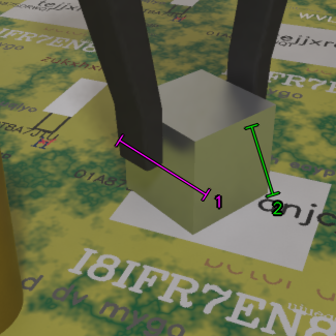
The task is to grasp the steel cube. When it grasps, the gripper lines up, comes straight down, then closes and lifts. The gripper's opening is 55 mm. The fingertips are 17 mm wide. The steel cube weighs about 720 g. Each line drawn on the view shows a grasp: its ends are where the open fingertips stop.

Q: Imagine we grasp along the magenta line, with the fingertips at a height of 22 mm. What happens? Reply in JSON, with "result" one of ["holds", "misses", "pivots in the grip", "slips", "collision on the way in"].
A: {"result": "holds"}
